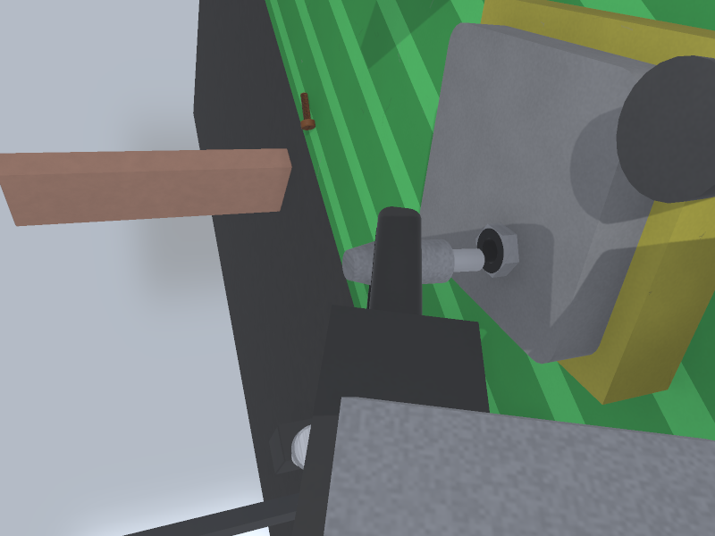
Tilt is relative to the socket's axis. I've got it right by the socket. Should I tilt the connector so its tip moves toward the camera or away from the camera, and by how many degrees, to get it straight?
Tip toward the camera, 3°
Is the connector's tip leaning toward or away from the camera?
It's leaning away from the camera.
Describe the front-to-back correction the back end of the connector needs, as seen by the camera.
Leaning away from the camera
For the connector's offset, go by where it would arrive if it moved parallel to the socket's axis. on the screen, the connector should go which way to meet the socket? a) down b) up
b
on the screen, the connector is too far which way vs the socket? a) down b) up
a
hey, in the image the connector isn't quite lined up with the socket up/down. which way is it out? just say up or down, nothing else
down
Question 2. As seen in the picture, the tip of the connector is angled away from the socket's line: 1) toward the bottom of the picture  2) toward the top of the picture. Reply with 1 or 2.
1
